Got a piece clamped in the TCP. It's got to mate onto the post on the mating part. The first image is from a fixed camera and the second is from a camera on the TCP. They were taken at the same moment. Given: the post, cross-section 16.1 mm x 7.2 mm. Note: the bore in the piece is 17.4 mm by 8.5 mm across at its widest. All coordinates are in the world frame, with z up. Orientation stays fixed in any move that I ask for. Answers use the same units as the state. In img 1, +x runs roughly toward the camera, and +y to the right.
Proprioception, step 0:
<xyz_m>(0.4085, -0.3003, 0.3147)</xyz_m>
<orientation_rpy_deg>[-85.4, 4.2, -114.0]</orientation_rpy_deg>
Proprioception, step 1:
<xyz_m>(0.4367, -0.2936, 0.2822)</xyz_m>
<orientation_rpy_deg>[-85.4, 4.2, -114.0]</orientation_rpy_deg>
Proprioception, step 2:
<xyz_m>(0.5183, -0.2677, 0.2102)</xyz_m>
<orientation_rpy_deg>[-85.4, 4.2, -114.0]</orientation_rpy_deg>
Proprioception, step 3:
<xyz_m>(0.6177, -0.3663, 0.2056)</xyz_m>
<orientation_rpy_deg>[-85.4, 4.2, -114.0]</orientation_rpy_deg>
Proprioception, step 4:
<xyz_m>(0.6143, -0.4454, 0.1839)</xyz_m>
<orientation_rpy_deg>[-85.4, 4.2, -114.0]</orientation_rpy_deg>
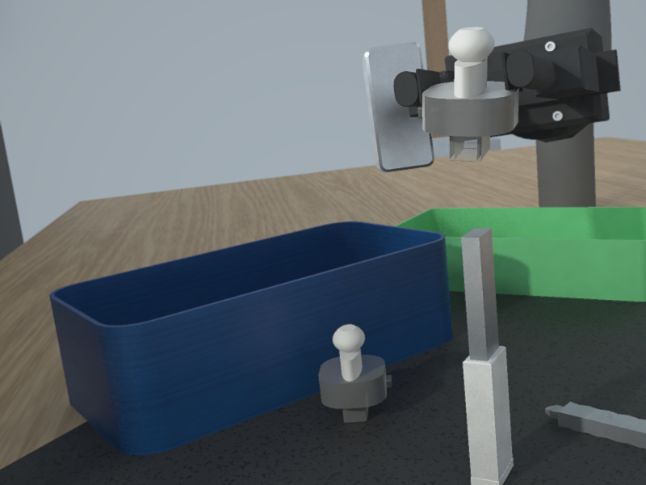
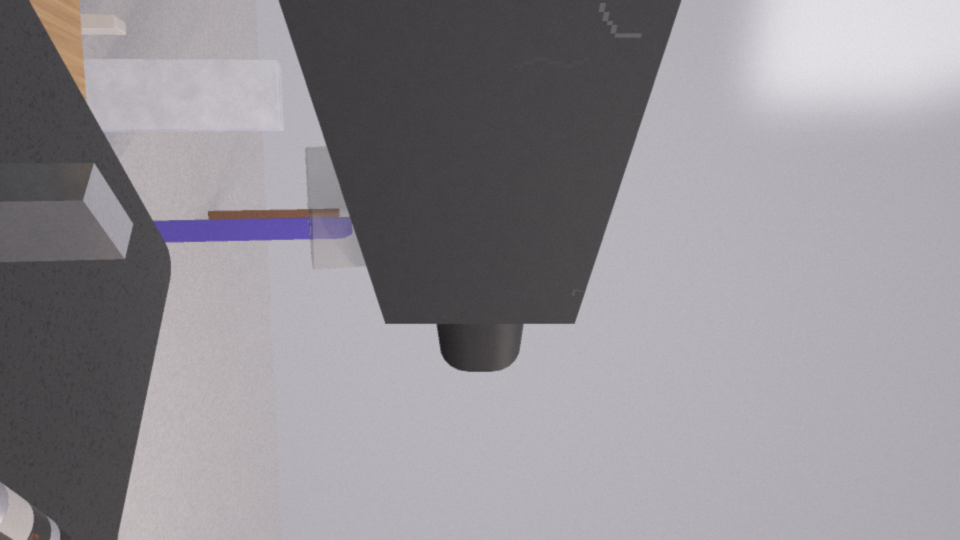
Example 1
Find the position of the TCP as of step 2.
(0.5183, -0.2677, 0.2102)
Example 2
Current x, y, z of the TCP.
(0.6143, -0.4454, 0.1839)
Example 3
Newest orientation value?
[-85.4, 4.2, -114.0]
